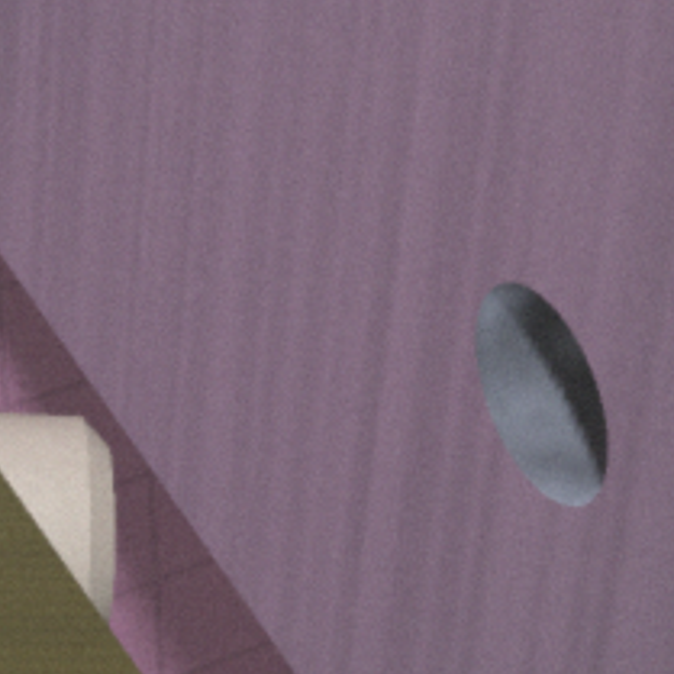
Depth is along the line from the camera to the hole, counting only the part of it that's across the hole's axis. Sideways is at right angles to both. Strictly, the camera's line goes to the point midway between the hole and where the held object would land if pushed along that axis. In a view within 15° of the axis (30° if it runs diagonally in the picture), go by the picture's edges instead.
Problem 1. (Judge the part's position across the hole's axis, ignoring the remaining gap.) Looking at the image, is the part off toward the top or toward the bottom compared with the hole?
It's off toward the bottom of the image.
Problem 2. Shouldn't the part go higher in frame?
Yes
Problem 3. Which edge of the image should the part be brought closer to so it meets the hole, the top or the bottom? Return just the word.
top
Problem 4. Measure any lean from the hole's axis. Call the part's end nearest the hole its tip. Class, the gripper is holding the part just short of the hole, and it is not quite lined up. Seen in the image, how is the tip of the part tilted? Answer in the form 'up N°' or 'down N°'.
down 18°
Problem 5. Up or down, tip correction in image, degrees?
Up 18°
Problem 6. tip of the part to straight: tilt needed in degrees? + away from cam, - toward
+16°
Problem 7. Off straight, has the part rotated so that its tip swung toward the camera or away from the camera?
Toward the camera
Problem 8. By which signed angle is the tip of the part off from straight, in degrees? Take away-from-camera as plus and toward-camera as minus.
-16°
